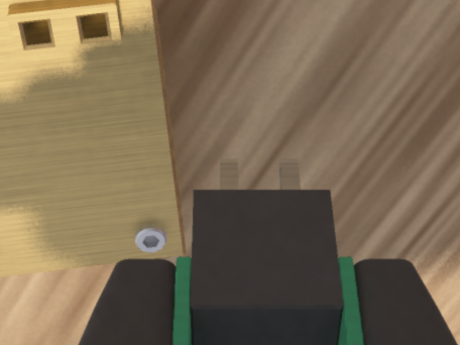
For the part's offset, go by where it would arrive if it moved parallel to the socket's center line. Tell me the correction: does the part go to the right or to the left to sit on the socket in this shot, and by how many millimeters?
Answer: To the left, 24.5 millimeters
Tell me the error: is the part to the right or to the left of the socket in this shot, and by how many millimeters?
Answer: To the right, 24.5 millimeters
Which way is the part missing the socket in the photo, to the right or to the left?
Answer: It's missing it to the right.
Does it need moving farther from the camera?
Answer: No.
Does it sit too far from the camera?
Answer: Yes.
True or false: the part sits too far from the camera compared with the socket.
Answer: True
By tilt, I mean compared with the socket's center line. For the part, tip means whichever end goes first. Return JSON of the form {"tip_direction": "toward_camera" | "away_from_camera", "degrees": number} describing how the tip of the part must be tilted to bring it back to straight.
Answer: {"tip_direction": "away_from_camera", "degrees": 8}
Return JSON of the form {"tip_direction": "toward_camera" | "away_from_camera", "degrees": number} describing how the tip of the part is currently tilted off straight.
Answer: {"tip_direction": "toward_camera", "degrees": 8}
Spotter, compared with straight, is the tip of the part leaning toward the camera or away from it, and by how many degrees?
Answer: Toward the camera, 8°
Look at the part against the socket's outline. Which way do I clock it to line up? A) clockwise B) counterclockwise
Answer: B
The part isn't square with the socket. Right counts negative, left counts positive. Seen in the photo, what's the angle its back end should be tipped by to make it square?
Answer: -6°
